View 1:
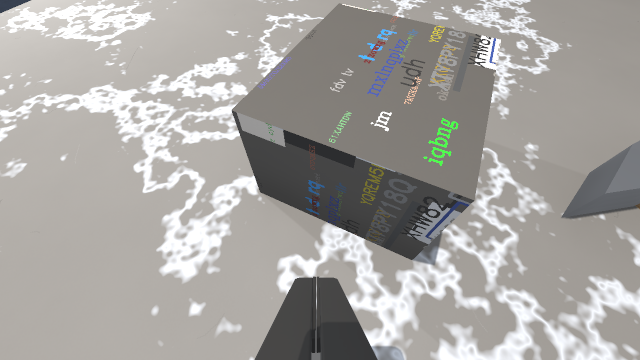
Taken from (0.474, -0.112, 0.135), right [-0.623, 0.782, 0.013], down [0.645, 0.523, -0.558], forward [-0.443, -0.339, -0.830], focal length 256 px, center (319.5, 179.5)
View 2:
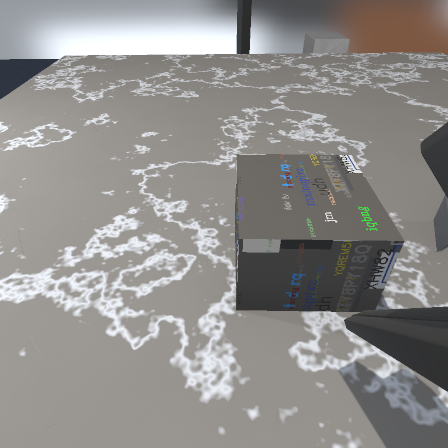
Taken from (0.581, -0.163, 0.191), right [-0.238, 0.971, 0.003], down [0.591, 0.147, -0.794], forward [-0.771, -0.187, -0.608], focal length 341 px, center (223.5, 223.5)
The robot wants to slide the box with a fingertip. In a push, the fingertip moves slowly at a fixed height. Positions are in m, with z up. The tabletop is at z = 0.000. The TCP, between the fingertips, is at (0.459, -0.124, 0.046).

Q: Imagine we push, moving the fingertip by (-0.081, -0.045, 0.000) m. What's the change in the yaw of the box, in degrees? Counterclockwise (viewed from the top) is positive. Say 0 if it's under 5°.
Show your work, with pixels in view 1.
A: The push goes from (316, 282) to (346, 101).
In view 1, it goes mostly up.
The center of mass is at (372, 121). Projected to the push's height, it's at (377, 101).
The push's line passes left of the center of mass.
Pushing up, left of the center of mass, turns it clockwise.
Answer: -11

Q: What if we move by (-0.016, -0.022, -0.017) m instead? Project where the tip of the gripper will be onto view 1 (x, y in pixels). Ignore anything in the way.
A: (300, 229)
